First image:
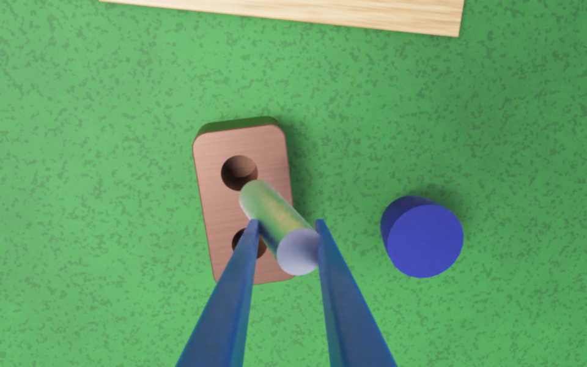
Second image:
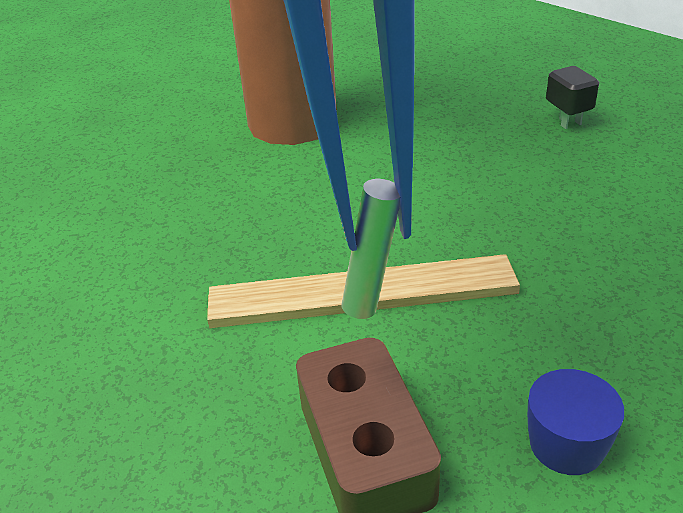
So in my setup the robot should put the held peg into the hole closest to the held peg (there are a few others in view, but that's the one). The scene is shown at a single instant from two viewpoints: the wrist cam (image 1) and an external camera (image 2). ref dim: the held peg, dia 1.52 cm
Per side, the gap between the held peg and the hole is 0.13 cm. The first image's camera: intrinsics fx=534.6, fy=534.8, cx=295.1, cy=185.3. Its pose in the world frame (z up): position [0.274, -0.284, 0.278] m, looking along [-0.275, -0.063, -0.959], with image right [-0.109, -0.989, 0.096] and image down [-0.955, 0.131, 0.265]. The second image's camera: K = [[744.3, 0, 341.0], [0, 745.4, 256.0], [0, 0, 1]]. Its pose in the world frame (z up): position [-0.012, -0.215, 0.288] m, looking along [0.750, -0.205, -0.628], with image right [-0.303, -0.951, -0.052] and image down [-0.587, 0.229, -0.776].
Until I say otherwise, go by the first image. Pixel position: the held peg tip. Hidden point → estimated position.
(257, 197)

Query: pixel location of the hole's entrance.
(239, 173)

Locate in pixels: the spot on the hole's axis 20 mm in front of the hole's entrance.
(239, 184)

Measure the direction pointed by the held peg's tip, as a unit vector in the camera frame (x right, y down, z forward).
[-0.29, -0.26, 0.92]

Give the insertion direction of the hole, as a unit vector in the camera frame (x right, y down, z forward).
[-0.10, -0.26, 0.96]

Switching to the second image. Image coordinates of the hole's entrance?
(346, 377)

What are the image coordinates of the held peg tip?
(359, 306)

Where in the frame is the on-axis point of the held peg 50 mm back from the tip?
(378, 209)

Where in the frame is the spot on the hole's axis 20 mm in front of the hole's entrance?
(344, 347)

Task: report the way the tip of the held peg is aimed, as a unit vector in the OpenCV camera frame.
[-0.14, 0.79, 0.59]

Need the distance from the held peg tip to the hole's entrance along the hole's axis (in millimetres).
42.3 mm

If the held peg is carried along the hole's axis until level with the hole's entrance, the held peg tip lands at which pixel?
(362, 374)

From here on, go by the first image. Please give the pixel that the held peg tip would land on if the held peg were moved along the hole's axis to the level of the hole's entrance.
(255, 172)

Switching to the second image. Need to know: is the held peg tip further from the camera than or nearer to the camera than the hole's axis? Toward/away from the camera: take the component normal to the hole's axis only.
Further

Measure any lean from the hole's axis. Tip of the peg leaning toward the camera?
Yes

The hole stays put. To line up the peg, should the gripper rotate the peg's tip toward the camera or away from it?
Rotate the tip 1.8° away from the camera.

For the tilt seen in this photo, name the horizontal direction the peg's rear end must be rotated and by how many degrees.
Left, 11.1°

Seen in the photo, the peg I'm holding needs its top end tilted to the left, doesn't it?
Yes
